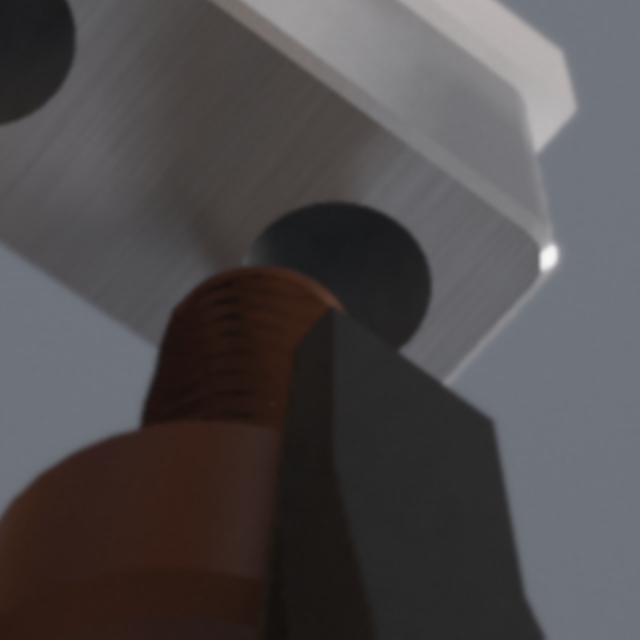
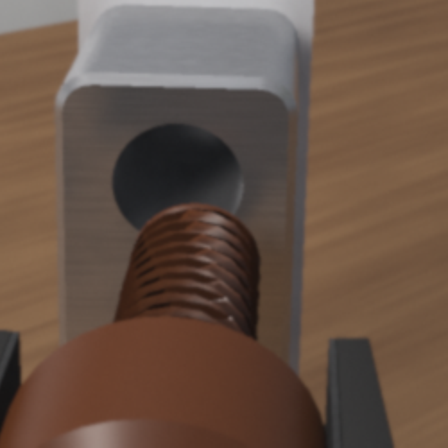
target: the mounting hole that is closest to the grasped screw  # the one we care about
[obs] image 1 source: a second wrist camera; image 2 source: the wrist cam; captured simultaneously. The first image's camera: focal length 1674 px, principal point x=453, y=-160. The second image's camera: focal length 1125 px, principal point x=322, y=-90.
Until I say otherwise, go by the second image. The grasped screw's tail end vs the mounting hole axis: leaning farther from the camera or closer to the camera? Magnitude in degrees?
Farther, 2°
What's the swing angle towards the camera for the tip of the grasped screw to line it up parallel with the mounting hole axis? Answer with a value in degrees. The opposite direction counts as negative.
-2
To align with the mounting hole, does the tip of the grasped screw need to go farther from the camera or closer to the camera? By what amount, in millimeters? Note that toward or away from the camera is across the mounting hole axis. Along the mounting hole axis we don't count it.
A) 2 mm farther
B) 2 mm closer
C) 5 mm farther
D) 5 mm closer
D
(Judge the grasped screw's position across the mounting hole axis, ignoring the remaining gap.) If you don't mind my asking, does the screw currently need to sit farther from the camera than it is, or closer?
closer
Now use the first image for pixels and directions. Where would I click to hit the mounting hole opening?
x=335, y=288
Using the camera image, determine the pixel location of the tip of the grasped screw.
x=261, y=346
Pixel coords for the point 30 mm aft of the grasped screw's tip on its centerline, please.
x=225, y=543
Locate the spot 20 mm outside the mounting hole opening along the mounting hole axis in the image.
x=330, y=399
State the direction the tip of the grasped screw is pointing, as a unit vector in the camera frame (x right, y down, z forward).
[-0.01, -0.26, 0.97]
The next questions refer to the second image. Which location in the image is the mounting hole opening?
x=177, y=184
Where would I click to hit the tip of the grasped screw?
x=196, y=257
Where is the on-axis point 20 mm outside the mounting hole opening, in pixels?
x=163, y=250
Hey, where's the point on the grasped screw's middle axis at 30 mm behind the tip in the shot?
x=175, y=394
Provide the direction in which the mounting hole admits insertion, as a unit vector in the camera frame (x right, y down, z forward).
[-0.02, -0.24, 0.97]
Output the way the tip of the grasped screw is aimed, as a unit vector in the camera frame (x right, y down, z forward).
[-0.02, -0.27, 0.96]
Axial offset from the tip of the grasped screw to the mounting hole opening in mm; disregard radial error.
12 mm
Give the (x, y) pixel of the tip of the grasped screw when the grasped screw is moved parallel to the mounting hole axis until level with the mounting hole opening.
x=202, y=218
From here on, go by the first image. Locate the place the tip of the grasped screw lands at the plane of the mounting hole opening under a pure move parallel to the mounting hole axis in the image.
x=268, y=284
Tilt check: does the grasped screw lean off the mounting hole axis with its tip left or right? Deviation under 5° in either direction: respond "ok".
ok
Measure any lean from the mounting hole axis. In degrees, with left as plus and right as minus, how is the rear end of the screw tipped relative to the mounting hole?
+2°
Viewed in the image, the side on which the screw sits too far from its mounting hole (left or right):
Left
